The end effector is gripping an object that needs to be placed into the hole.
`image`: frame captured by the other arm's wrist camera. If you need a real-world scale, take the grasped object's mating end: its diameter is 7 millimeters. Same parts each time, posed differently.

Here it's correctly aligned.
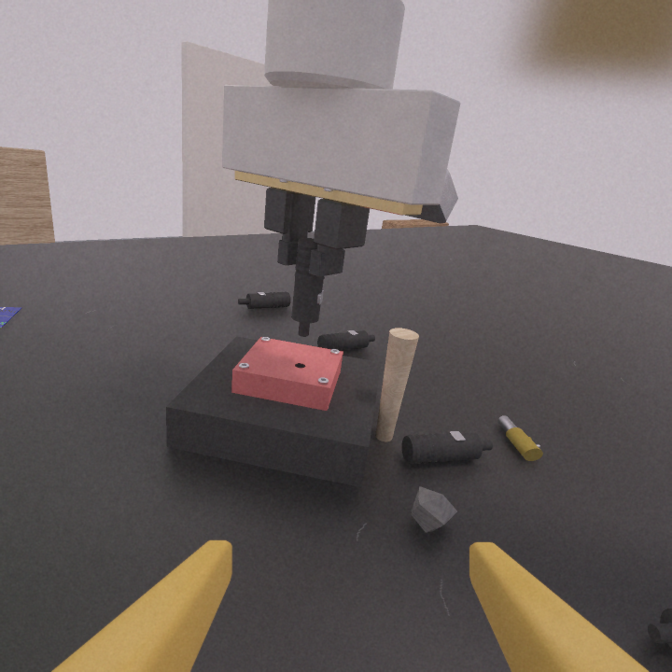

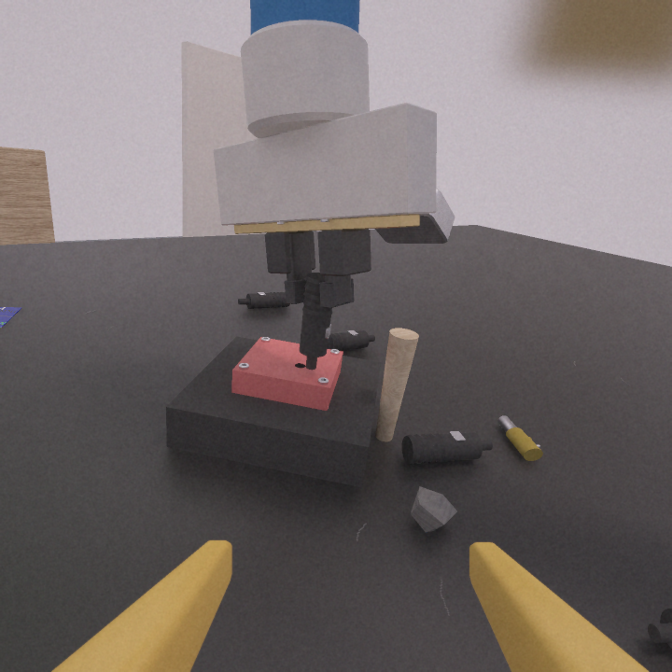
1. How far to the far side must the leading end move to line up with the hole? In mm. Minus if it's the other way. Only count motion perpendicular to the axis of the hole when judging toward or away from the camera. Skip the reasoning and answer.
8.5
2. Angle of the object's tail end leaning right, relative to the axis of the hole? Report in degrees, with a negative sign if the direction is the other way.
0
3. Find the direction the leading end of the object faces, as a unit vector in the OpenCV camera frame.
[-0.12, 0.92, 0.38]

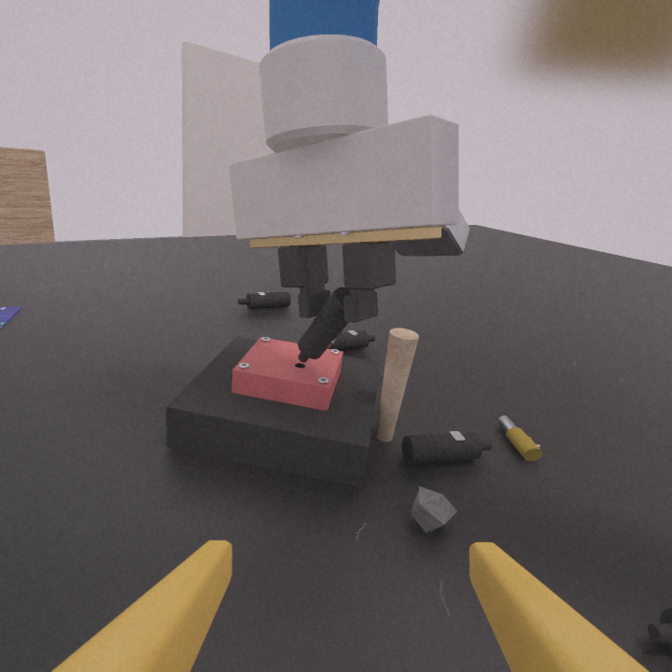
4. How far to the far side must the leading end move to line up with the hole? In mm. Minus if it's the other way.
-1.4
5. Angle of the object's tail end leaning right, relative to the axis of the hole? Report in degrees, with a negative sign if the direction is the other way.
22
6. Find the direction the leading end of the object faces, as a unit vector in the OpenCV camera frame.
[-0.48, 0.60, 0.63]

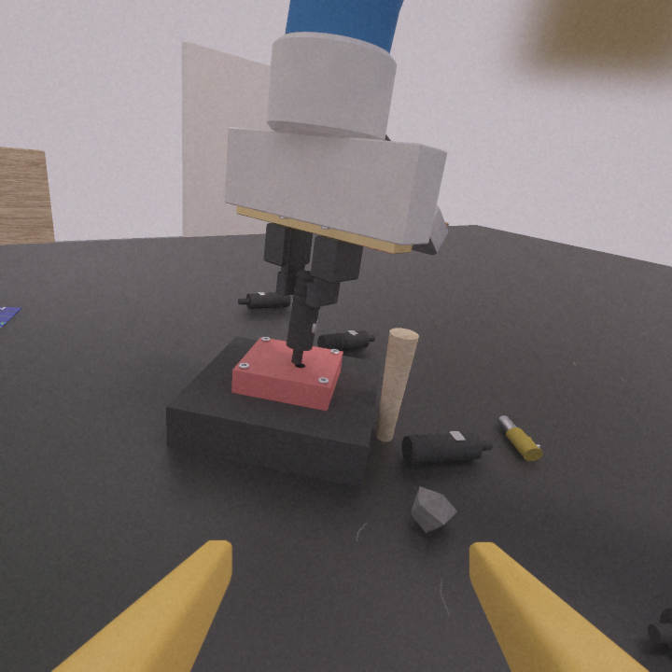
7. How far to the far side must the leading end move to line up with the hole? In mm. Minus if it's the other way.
-2.2
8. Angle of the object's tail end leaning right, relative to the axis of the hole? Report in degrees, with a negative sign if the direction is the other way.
4
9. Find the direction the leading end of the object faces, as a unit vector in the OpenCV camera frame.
[-0.18, 0.94, 0.28]

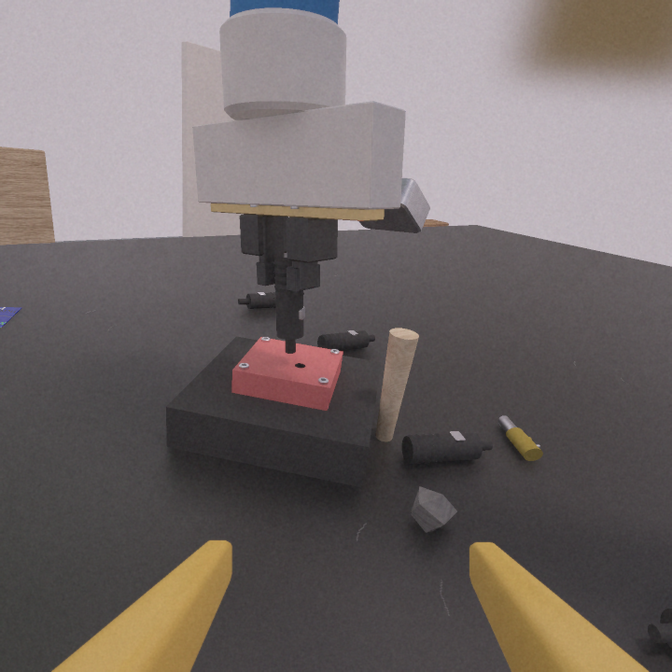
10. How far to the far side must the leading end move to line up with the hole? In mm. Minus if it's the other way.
-1.1
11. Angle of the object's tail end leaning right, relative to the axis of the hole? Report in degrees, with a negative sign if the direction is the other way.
-6
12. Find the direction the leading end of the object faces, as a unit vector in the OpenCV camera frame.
[-0.02, 0.95, 0.31]

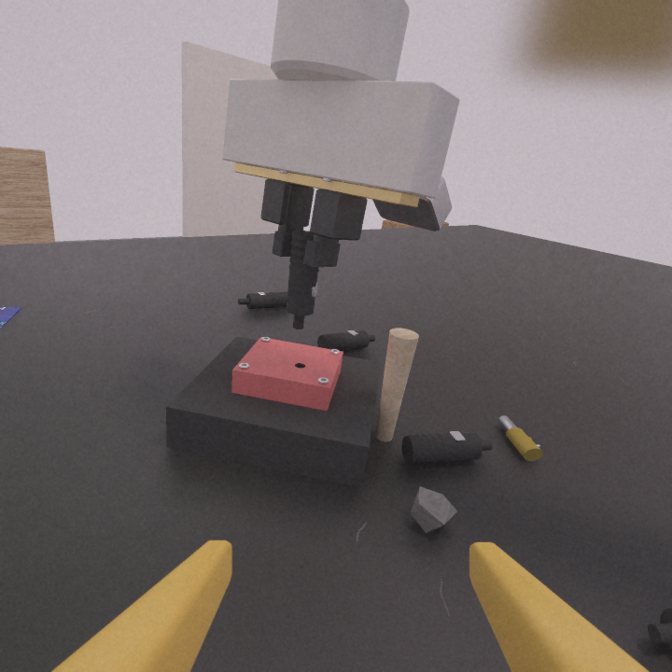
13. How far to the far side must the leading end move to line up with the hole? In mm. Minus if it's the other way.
-2.2
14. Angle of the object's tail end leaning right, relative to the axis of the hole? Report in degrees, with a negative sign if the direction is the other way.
0
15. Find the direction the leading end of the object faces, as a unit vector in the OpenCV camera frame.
[-0.12, 0.92, 0.38]

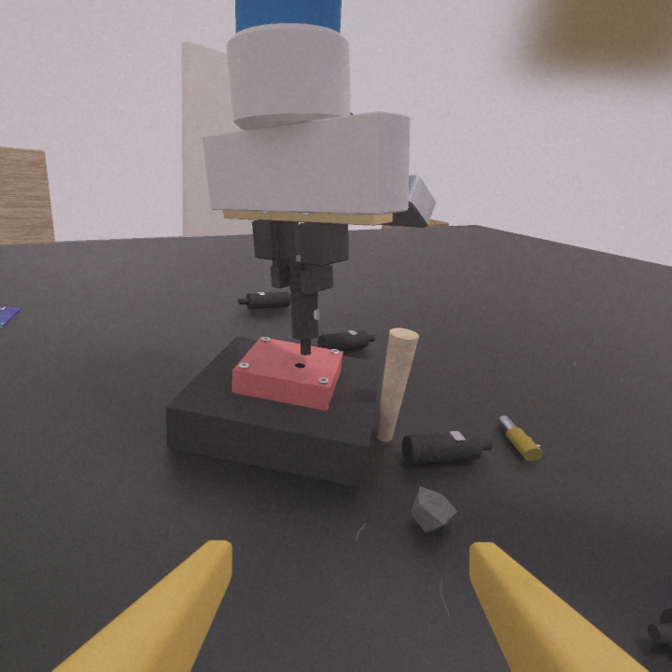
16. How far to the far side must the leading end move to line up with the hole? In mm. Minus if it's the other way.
-3.3
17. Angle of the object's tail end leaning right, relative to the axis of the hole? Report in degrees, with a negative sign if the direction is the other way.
-8
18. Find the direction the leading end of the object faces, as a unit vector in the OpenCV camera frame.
[0.02, 0.99, 0.15]

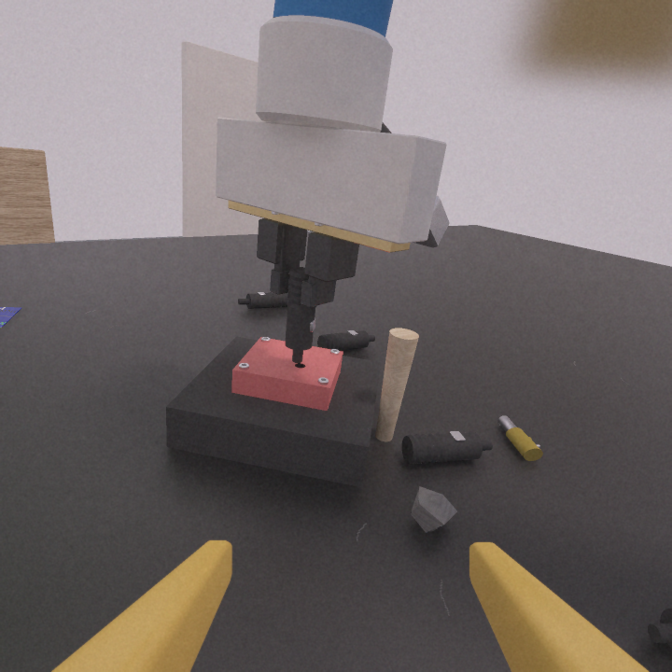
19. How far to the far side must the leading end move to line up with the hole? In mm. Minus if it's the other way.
2.4
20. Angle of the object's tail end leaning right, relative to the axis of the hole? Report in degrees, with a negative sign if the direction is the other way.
-1
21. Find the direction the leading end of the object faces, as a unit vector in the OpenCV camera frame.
[-0.11, 0.92, 0.38]
